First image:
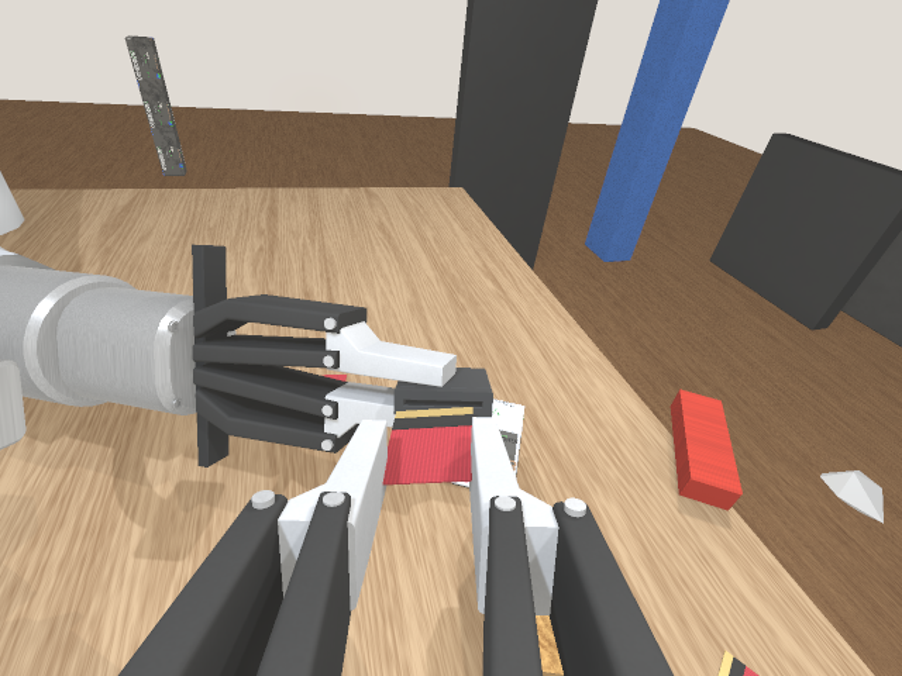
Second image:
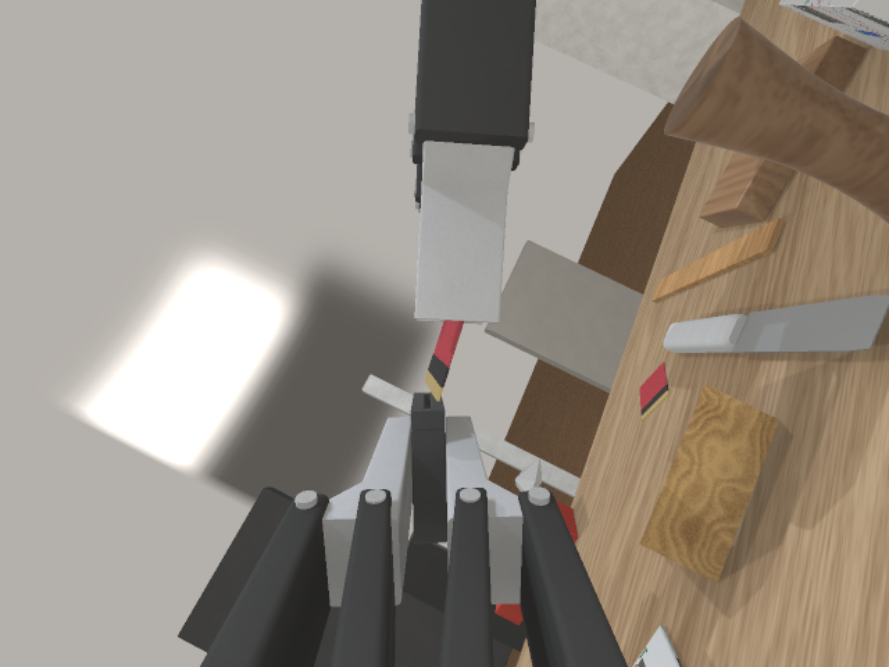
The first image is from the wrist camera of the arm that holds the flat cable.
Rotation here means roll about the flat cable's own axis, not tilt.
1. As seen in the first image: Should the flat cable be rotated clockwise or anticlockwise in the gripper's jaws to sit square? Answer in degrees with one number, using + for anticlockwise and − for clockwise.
-8
